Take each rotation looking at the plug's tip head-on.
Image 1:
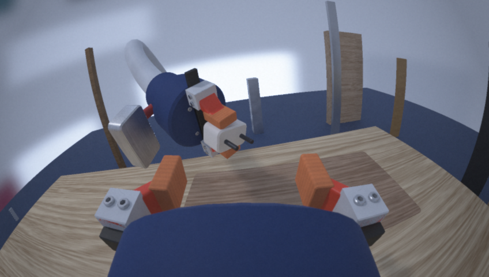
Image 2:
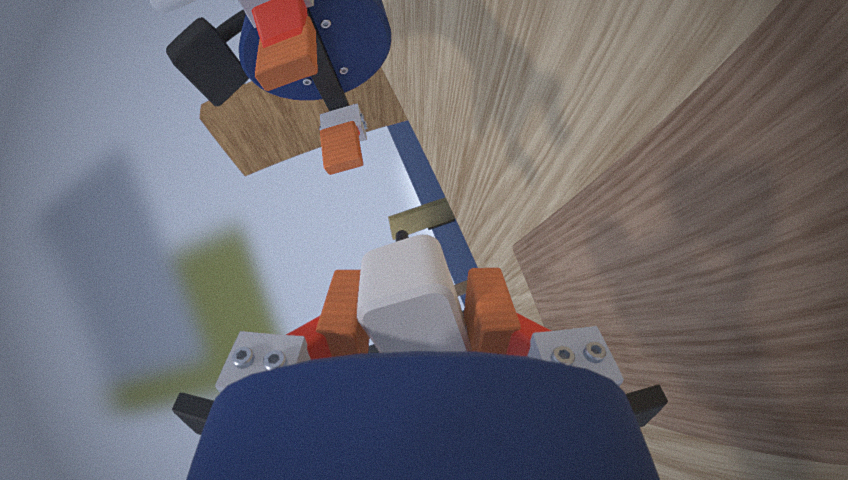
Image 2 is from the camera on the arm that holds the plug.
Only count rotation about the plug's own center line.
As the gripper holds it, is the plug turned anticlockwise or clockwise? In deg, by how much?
17° clockwise
